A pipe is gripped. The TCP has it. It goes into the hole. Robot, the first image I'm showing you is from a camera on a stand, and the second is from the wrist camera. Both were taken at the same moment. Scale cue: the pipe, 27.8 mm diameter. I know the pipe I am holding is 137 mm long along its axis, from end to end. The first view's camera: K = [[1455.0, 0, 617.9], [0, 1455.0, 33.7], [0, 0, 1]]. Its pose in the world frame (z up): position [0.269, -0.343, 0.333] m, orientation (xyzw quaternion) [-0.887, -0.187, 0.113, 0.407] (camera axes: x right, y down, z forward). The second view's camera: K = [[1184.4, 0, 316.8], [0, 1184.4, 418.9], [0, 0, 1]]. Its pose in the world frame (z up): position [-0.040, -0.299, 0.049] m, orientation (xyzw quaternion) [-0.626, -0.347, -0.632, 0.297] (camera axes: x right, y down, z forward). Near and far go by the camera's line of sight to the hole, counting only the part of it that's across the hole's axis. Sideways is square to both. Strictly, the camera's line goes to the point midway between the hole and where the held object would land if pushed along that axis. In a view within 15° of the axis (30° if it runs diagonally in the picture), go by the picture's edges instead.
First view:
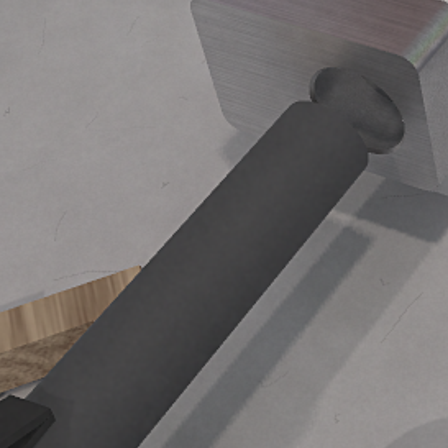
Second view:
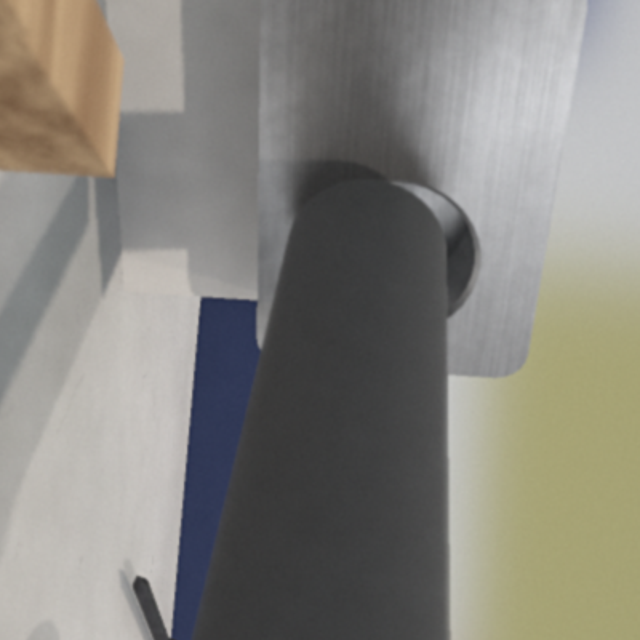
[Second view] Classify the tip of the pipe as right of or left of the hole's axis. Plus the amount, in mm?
left, 5 mm
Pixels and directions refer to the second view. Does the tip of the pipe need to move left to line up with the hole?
no
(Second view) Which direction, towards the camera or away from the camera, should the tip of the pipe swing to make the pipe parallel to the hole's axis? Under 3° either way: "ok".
ok
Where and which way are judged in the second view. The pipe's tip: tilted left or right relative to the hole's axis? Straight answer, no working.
right
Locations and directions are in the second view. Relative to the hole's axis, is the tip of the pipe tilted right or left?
right
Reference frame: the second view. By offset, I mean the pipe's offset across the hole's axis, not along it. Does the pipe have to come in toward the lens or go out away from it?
out
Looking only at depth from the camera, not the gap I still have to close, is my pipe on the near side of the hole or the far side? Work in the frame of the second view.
It's on the near side.
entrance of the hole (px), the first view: (356, 111)
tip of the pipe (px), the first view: (326, 138)
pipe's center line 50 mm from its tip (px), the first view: (217, 265)
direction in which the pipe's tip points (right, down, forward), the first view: [0.44, -0.62, 0.66]
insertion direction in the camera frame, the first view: [0.42, -0.60, 0.68]
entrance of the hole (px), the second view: (392, 261)
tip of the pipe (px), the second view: (366, 253)
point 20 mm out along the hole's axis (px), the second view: (391, 317)
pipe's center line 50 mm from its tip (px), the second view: (348, 416)
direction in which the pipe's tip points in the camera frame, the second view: [0.09, -0.57, 0.82]
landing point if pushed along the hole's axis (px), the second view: (367, 231)
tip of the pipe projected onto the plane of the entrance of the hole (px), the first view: (343, 119)
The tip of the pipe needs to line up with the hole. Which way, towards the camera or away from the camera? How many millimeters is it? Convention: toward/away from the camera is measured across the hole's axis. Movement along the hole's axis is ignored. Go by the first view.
towards, 7 mm
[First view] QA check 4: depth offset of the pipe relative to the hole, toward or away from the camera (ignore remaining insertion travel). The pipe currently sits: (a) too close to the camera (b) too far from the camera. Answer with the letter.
b
